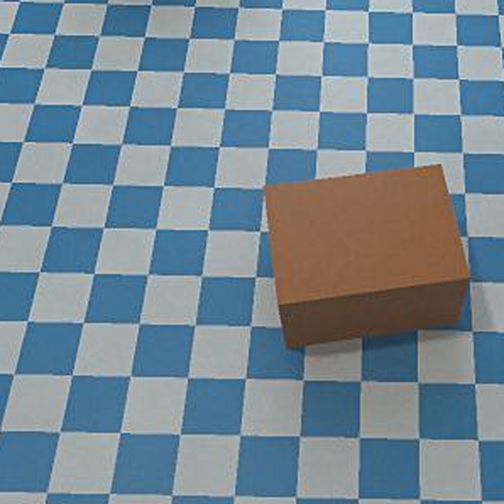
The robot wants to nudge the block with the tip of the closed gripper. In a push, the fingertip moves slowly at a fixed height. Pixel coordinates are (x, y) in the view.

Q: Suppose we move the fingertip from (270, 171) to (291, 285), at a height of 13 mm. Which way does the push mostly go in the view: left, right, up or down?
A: down

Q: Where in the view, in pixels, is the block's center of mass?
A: (363, 256)

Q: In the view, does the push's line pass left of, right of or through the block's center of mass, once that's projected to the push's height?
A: Left of it

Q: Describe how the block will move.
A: It slides, and turns counterclockwise by about 40° (seen from above).
